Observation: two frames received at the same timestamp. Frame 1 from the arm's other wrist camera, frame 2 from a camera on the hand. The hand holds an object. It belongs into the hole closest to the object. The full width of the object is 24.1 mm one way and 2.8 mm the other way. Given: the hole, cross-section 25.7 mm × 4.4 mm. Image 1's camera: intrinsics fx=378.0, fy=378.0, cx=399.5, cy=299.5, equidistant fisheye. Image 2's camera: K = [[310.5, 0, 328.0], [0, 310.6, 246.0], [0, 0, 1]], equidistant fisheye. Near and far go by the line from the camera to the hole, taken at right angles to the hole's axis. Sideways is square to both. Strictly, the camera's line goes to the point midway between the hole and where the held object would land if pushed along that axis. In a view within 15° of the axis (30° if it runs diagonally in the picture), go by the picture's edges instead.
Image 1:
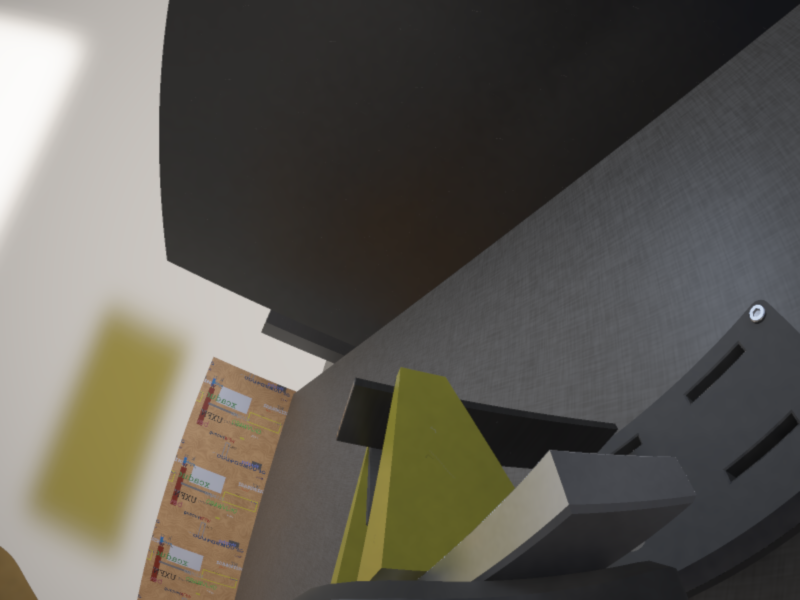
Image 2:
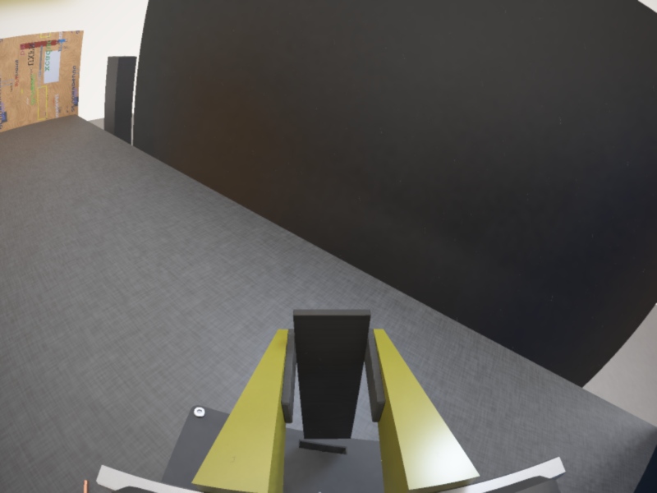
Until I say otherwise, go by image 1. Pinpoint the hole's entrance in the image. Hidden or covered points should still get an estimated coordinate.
[612, 459]
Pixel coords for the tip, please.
[597, 448]
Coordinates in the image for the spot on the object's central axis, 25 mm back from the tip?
[543, 444]
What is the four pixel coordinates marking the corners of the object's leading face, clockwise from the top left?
[615, 423], [618, 429], [580, 471], [577, 465]
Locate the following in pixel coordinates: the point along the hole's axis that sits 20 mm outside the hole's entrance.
[580, 443]
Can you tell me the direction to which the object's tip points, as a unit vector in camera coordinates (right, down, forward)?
[0.95, 0.25, 0.17]
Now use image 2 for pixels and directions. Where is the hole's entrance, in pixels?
[323, 447]
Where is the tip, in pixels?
[327, 436]
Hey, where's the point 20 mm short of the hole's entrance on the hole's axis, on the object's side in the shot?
[332, 429]
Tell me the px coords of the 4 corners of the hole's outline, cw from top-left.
[299, 440], [346, 447], [346, 453], [299, 447]
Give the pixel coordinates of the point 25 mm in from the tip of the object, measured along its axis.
[328, 414]
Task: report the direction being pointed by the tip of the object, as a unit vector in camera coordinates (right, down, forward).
[-0.02, 0.87, 0.50]
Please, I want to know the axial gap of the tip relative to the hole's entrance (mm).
9 mm
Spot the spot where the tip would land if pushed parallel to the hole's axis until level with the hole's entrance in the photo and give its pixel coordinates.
[323, 445]
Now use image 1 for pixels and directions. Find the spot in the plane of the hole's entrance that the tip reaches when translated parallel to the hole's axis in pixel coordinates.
[611, 455]
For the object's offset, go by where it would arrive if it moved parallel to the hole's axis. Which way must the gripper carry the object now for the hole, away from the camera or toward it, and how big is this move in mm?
Toward the camera, 1 mm.
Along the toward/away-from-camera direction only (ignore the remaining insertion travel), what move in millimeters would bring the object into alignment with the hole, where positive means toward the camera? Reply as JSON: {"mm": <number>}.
{"mm": 1}
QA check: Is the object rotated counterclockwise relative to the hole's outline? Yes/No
Yes
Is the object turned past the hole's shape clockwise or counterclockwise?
counterclockwise
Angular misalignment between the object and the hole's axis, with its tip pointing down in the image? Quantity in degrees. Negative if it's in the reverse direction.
-15
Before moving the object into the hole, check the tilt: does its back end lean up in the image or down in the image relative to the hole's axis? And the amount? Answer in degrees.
down, 15°
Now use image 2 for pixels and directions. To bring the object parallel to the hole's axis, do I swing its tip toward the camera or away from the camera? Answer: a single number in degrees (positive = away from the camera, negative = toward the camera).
-12
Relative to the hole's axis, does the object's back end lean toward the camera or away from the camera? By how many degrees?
toward, 12°
